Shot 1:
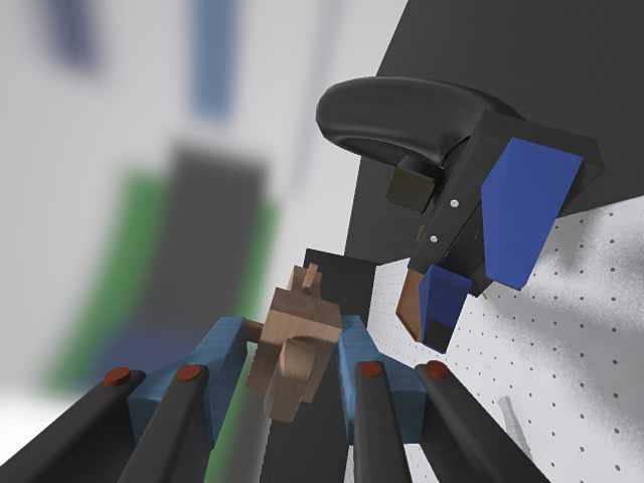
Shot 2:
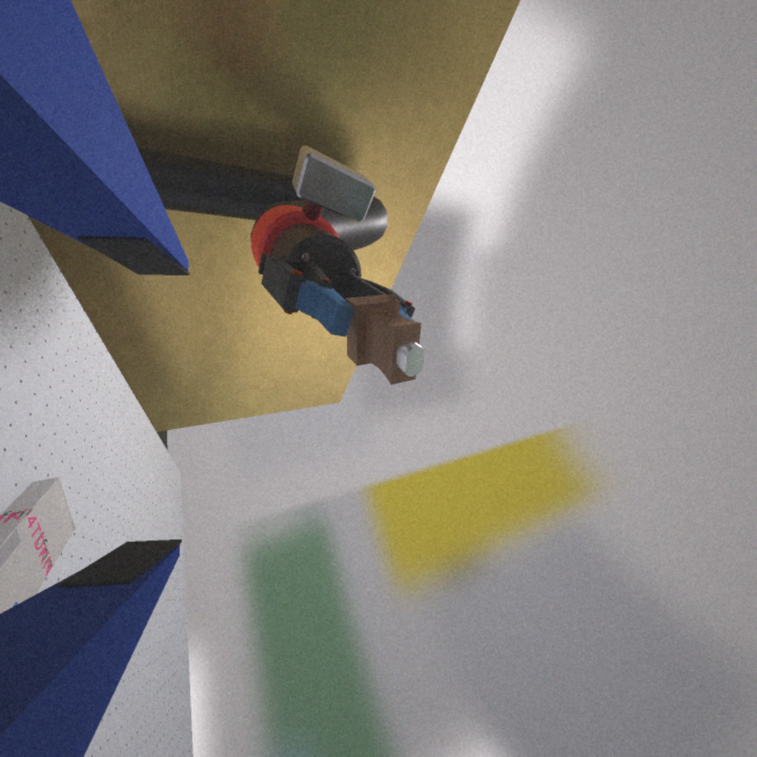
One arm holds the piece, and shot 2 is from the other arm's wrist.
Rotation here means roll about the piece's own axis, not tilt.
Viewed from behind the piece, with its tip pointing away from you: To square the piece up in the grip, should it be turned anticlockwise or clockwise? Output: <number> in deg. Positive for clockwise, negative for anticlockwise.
-18
